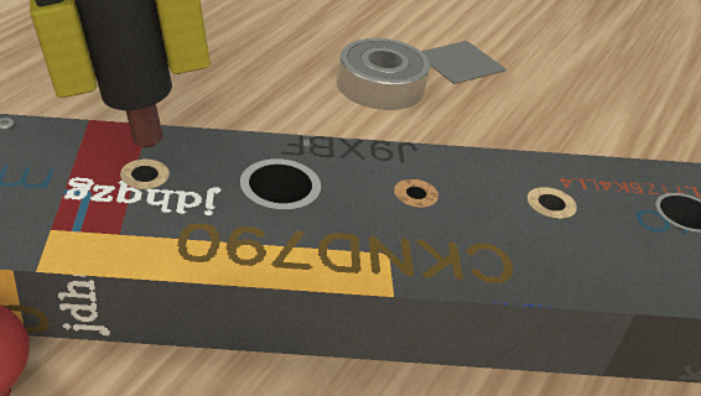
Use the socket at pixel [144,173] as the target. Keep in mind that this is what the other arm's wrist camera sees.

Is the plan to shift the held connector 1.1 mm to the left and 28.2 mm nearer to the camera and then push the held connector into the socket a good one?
No. That move goes the wrong way. Swing the held connector's back end 9° to the right, pivoting on its tip. Shift the held connector 1.1 mm to the left and 28.2 mm further from the camera. Then push it straight in.
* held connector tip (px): (148, 141)
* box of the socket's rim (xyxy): [131, 165, 158, 182]
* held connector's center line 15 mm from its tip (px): (132, 70)
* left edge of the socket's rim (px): (131, 174)
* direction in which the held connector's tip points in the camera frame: [0.11, 0.73, 0.67]
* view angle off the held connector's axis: 55°
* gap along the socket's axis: 29.2 mm
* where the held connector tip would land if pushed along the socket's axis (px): (153, 257)
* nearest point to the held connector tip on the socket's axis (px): (140, 62)
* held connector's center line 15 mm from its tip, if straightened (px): (146, 68)
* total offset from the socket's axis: 28.2 mm
